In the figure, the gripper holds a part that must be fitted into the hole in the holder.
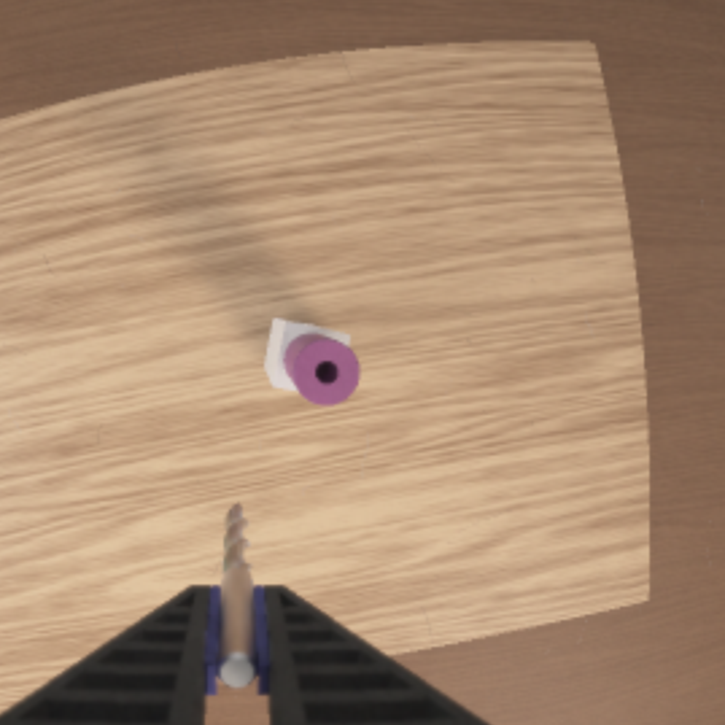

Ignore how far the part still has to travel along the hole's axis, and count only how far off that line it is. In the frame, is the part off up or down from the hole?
down

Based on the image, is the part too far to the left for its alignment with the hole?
Yes

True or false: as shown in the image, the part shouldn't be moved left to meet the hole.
True

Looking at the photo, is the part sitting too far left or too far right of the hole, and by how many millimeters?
Too far left, 24 mm
